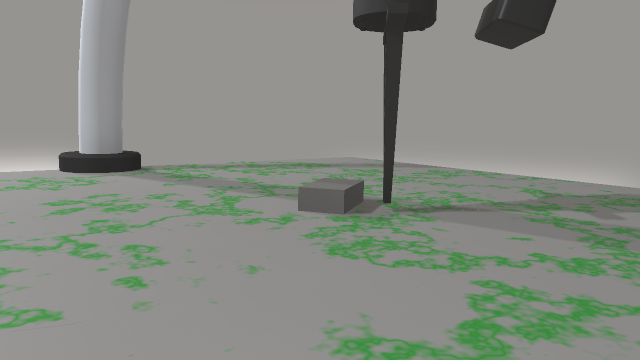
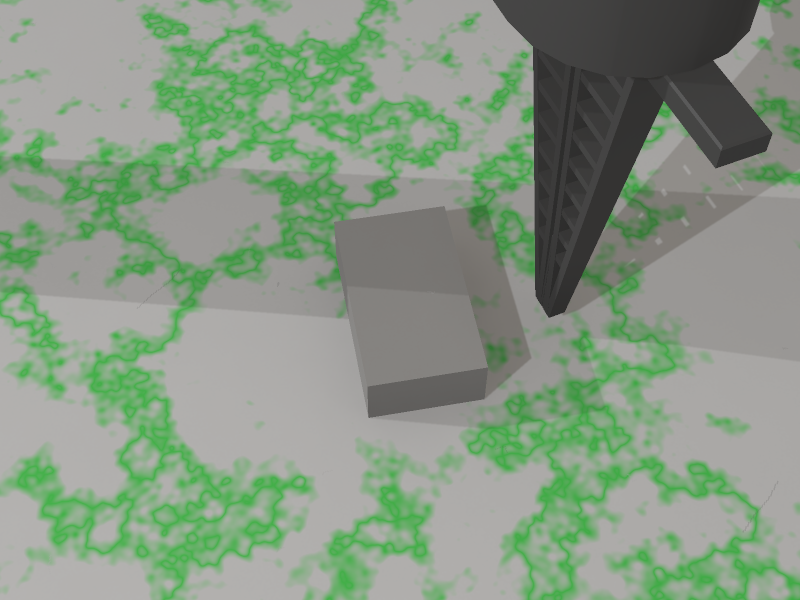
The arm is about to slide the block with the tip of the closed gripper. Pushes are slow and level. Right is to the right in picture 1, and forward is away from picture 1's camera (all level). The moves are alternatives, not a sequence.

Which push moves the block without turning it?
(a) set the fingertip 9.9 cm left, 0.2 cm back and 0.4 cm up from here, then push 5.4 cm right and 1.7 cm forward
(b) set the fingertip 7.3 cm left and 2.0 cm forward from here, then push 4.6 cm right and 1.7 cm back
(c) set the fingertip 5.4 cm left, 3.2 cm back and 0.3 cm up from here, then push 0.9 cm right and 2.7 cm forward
(c)

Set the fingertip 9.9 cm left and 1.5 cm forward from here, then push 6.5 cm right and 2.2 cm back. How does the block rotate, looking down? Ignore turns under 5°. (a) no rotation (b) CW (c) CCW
c

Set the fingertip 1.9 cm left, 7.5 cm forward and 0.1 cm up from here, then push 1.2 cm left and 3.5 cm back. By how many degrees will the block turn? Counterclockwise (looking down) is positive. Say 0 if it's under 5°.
0

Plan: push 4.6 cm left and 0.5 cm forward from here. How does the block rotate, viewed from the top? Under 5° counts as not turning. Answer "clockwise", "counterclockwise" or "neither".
clockwise

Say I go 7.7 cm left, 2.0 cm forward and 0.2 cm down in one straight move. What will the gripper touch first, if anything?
The block

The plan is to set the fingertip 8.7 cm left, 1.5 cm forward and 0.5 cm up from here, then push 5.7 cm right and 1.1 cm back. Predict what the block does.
It slides, and turns counterclockwise by about 45° (seen from above).

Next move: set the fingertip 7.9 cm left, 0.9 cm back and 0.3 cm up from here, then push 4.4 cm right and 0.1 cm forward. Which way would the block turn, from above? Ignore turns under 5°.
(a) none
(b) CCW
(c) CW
b

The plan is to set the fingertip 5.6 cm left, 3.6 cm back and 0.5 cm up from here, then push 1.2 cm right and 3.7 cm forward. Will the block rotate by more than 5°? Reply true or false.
false

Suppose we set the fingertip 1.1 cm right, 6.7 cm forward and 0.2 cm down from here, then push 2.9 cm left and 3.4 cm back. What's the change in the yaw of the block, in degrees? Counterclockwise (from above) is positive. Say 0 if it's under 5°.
0

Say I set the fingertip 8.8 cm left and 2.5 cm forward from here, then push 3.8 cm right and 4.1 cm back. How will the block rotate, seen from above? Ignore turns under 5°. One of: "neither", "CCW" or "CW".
CCW
